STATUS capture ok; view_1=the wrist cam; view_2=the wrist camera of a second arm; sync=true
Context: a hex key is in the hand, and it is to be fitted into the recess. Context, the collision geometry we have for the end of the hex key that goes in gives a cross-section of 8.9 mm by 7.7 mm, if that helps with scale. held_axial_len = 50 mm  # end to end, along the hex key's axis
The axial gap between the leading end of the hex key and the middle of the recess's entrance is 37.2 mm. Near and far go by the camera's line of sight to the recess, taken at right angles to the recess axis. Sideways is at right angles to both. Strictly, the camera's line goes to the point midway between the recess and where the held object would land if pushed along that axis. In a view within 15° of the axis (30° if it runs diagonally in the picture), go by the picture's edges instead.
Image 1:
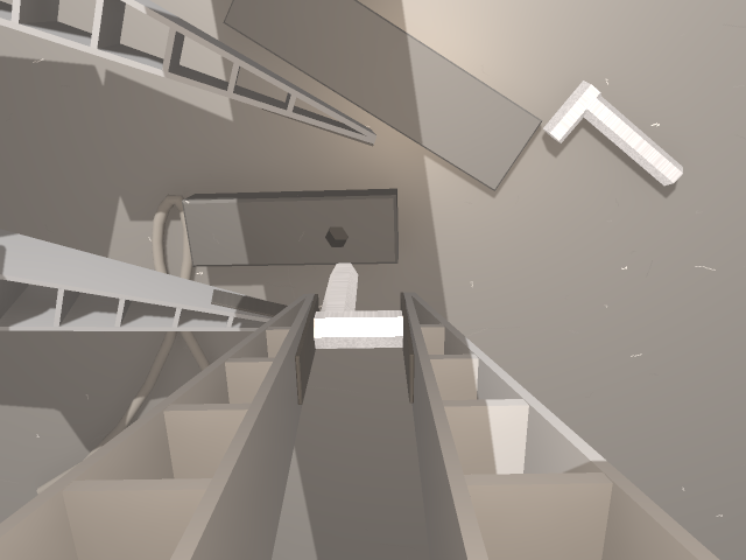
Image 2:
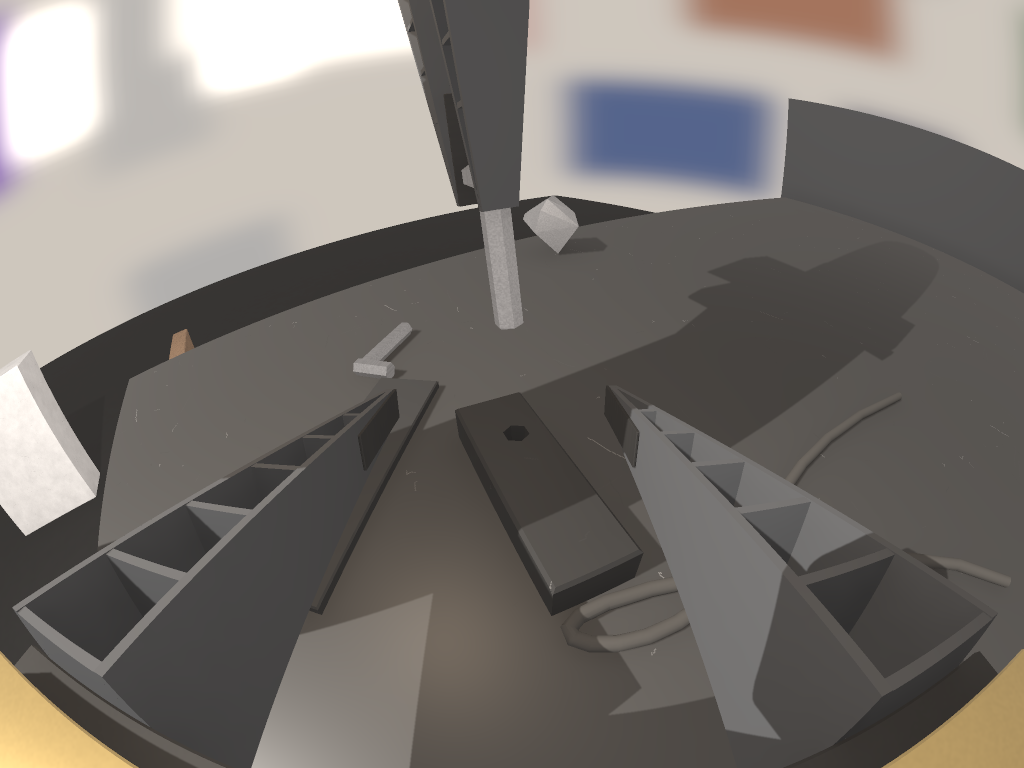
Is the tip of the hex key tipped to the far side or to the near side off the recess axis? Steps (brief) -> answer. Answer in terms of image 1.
Tip at (344, 274)
50 mm back along its center line: (333, 336)
If it were straight, that would be at (318, 345)
The difference has a component of 13.6 px to the near side
At about 3.86 px/mm, that's 13.6 / 3.86 = 3.5 mm
Its rear end leans asin(3.5 / 50) = 4° that way, so its tip points to the far side
So: far side
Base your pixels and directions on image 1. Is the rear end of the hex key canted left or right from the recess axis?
right
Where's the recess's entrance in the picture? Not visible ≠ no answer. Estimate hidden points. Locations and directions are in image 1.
(336, 237)
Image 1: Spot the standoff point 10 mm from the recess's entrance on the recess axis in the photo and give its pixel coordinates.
(333, 244)
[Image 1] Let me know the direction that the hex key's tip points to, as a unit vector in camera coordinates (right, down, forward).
[0.00, -0.31, 0.95]
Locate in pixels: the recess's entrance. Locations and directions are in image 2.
(516, 433)
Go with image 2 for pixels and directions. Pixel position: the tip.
(509, 324)
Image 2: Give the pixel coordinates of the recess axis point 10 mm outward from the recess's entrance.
(515, 409)
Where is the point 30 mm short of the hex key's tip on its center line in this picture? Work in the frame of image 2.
(497, 229)
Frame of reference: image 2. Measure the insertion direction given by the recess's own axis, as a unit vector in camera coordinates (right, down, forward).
[0.04, 0.83, 0.56]
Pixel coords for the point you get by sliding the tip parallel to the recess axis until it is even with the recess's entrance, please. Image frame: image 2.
(514, 419)
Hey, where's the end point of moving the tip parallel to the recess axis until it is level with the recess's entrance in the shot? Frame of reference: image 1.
(356, 242)
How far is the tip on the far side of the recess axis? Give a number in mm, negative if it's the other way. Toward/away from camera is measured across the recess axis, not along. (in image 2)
+7.7
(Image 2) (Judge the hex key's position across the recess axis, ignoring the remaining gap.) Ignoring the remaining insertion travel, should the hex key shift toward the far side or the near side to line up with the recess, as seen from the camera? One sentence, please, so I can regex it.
It should shift toward the near side.
